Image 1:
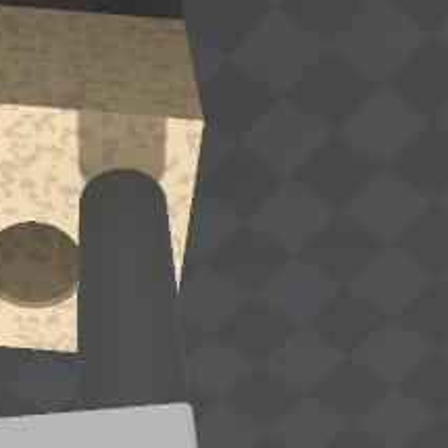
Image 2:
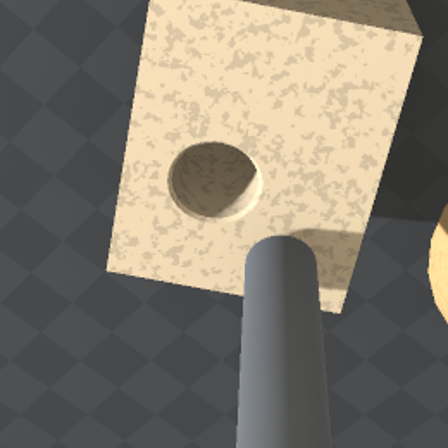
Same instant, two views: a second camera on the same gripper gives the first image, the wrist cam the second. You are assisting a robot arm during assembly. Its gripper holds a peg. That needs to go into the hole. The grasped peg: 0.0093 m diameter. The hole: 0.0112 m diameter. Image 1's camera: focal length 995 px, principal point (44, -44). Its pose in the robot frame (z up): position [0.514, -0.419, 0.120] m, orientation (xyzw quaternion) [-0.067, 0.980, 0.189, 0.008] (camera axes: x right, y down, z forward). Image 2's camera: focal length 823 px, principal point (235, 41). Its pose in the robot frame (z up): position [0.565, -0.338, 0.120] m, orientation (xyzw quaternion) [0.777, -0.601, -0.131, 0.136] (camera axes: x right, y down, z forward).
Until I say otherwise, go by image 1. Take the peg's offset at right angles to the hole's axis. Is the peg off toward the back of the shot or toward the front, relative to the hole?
Toward the front

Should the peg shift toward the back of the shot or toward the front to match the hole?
Toward the back

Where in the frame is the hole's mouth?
(32, 265)

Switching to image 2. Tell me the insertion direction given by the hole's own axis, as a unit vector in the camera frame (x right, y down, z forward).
[0.04, -0.37, 0.93]

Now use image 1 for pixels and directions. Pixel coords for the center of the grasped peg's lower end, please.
(122, 205)

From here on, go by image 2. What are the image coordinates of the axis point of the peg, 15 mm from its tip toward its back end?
(282, 348)

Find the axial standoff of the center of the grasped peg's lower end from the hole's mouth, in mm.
2.1

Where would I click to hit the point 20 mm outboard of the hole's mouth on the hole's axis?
(202, 283)

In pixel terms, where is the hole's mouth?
(214, 183)

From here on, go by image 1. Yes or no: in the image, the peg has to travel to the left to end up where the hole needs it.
Yes

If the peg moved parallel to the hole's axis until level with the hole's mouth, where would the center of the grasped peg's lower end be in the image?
(122, 193)

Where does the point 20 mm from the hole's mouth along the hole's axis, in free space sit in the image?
(21, 406)

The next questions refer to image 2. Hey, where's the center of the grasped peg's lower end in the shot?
(280, 265)

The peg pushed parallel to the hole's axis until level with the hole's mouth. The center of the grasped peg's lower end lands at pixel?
(280, 255)

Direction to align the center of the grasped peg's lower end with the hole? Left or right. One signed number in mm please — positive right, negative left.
-9.0

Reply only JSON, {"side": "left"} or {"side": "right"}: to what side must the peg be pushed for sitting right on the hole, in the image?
{"side": "left"}
